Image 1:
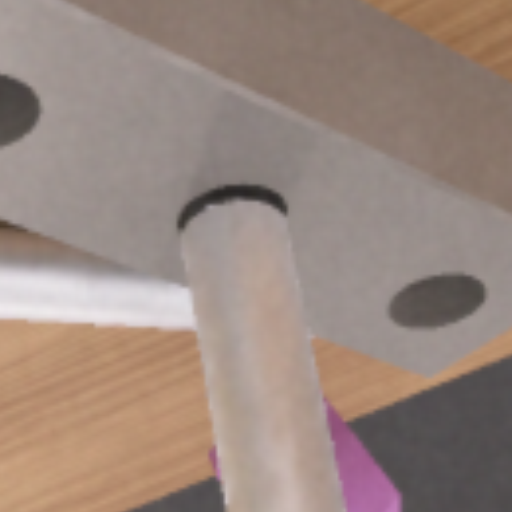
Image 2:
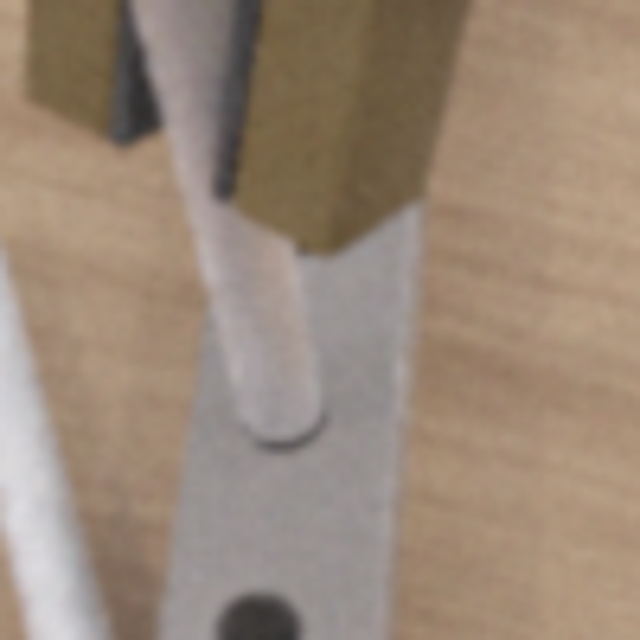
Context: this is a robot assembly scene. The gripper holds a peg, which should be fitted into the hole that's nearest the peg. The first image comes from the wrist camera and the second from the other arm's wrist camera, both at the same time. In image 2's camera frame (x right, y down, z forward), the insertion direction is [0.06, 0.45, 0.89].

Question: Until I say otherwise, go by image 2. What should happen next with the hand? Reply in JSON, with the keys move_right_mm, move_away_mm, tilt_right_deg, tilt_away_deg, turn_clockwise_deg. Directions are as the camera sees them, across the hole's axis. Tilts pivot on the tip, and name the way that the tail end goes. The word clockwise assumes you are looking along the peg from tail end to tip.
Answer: {"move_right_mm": 0.1, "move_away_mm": -0.1, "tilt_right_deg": 0, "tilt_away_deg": 0, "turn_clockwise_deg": 0}
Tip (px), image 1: (231, 219)
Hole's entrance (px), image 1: (232, 217)
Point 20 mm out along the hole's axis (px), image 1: (271, 427)
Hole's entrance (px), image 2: (284, 414)
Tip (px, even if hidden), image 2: (282, 413)
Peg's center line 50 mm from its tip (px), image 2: (217, 113)
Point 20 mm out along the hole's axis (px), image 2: (262, 313)
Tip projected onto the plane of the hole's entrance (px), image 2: (283, 414)
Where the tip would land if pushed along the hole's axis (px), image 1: (231, 218)
